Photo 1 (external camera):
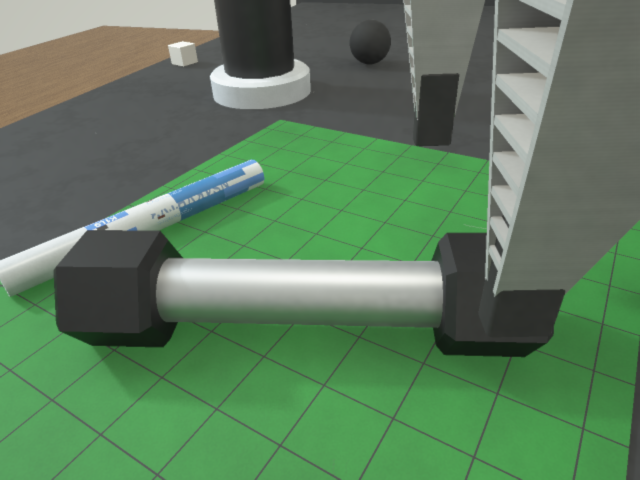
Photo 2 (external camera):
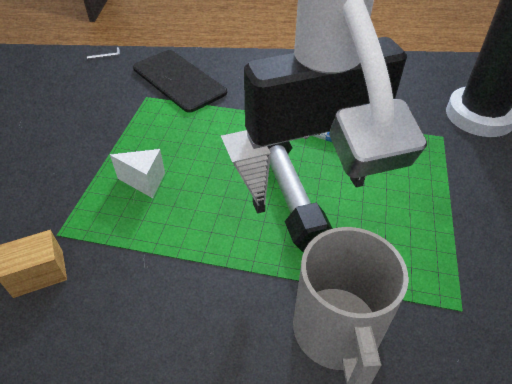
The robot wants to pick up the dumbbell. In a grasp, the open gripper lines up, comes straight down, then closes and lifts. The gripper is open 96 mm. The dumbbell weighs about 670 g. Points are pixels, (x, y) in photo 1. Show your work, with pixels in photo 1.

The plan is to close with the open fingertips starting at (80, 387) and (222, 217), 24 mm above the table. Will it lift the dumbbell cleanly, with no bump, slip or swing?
Way in: clear.
The fingers overlap it by 15 mm from their tips.
They meet a corner or a slope.
That's too steep for friction to hold.
Answer: No.
